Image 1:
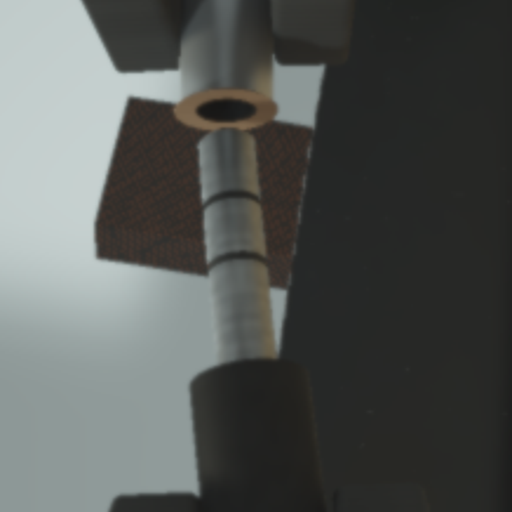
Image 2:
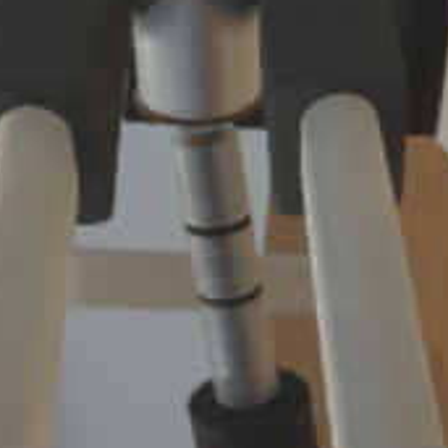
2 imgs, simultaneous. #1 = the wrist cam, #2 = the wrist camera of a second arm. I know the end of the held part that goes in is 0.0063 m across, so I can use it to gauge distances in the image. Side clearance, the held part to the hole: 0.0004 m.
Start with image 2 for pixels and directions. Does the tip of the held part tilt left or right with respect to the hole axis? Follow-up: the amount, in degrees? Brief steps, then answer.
Tip at [202, 124]
30 mm back along its center line: [248, 398]
If it were straight, that would be at [222, 364]
The difference has a component of 22.7 px right
At about 9.78 px/mm, that's 22.7 / 9.78 = 2.3 mm
Its tail end leans asin(2.3 / 30) = 4° that way, so its tip points left
Answer: left, 4°
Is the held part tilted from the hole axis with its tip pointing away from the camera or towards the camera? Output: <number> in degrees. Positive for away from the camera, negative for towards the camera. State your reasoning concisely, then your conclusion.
Tip at [202, 124]
30 mm back along its center line: [248, 398]
If it were straight, that would be at [222, 364]
The difference has a component of 40.5 px towards the camera
At about 6.58 px/mm, that's 40.5 / 6.58 = 6.2 mm
Its tail end leans asin(6.2 / 30) = 12° that way, so its tip points away from the camera
Answer: 12
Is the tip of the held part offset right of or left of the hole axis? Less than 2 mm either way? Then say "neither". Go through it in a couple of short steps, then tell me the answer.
Tip at [202, 124], hole at [200, 92]
Gap along the axis ≈ 3.5 mm
Pushed straight in, it lands at [200, 92]
Its miss has a component of 0.0 px left
Scale that way ≈ 11.09 px/mm
Offset = 0.0 / 11.09 = 0.0 mm
Answer: neither
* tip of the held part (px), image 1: [226, 138]
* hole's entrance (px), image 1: [226, 110]
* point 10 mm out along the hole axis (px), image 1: [226, 191]
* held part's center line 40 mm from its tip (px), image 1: [259, 475]
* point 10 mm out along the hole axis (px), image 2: [207, 183]
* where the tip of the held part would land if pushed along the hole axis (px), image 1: [226, 110]
